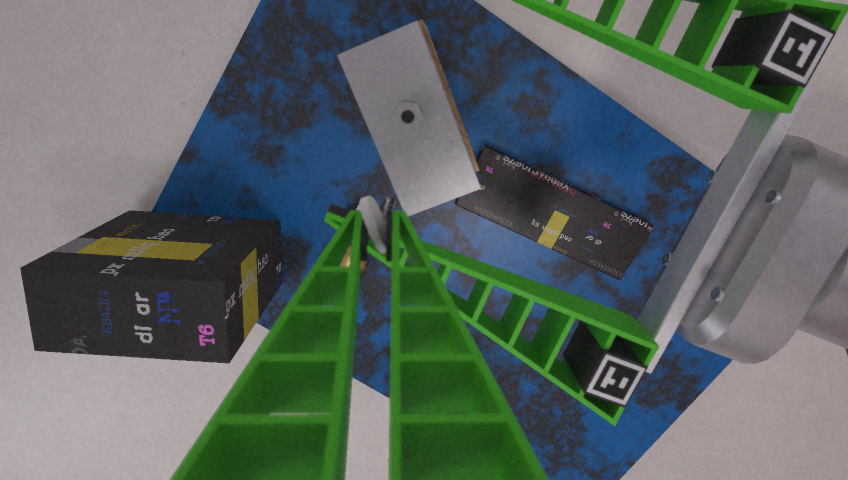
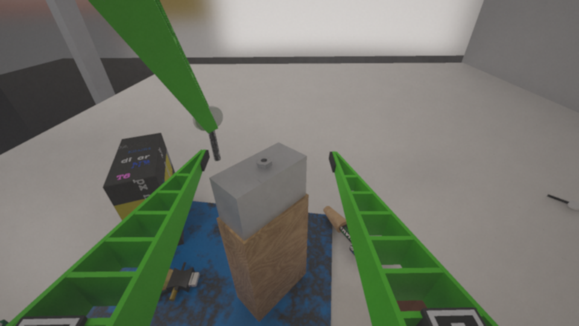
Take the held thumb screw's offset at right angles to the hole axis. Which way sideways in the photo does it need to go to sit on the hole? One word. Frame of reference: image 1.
right
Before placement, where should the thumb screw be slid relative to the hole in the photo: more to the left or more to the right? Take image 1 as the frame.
It should be slid more to the right.
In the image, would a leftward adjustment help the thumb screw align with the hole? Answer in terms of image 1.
No
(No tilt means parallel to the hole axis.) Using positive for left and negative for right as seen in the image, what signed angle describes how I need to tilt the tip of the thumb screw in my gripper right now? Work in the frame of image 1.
4°
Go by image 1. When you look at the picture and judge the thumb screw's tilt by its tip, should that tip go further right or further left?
The tip should go further left.
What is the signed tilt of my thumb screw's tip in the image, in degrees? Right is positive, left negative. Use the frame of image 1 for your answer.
4°
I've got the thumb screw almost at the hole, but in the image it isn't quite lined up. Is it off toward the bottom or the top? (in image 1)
bottom
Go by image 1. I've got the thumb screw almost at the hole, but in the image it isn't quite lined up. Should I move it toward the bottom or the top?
top
